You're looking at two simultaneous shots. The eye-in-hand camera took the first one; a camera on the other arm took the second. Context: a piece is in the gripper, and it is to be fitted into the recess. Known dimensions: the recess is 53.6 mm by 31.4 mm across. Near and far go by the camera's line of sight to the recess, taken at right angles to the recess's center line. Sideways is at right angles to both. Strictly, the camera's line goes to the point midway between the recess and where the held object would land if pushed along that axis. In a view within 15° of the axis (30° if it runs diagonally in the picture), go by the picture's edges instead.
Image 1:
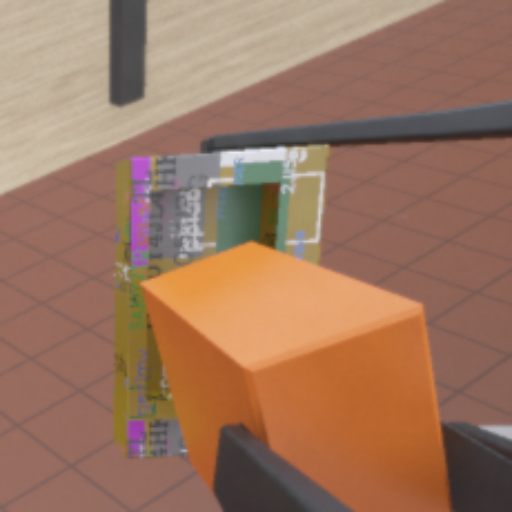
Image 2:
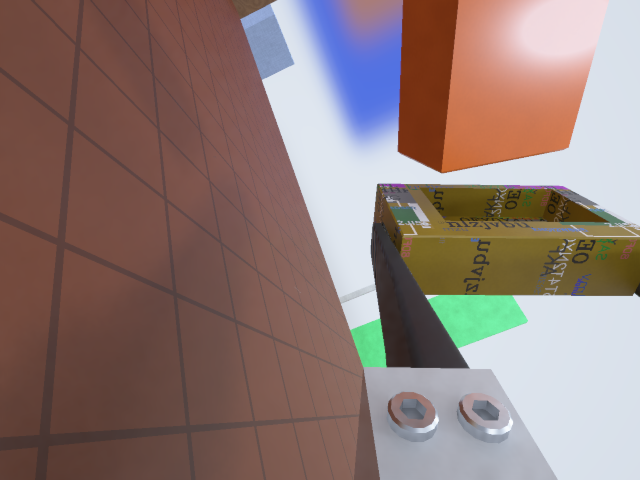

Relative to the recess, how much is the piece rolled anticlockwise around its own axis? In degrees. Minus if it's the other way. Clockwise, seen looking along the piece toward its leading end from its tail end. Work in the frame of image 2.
17.4

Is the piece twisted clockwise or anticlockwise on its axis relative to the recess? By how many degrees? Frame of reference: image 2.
17.4° anticlockwise

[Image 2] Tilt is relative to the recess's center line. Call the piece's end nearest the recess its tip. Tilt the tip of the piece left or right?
Left

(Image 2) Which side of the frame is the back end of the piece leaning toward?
Left

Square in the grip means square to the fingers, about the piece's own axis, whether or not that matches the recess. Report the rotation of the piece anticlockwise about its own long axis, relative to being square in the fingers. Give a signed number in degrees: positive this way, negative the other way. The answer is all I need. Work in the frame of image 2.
19.9

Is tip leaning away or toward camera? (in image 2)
away

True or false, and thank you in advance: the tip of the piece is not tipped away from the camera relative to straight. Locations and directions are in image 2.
False

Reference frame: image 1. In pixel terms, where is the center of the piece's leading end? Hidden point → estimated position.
(218, 357)

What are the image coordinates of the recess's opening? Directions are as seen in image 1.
(209, 296)

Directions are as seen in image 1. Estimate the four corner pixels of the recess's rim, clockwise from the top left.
(150, 190), (280, 181), (265, 396), (145, 401)

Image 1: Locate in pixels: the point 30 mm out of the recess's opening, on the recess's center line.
(248, 310)

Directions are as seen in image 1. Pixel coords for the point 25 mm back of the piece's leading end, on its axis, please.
(254, 388)

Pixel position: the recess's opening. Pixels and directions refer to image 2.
(504, 203)

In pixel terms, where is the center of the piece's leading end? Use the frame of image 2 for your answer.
(479, 152)

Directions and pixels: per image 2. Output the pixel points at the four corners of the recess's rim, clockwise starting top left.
(419, 187), (551, 189), (610, 222), (445, 220)

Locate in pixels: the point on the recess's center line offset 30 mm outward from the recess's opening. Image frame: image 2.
(529, 115)

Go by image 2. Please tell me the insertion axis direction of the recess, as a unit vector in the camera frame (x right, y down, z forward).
[-0.02, 0.88, 0.47]

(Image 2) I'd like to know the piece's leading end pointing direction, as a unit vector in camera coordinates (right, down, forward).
[0.07, 0.87, 0.49]

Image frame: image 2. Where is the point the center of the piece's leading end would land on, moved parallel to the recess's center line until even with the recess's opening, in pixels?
(468, 200)

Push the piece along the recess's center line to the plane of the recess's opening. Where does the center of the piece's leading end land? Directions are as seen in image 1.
(198, 345)

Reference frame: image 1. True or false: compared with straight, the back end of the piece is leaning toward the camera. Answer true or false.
false

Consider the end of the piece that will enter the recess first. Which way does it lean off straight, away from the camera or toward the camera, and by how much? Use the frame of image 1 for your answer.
Toward the camera, 3.6°
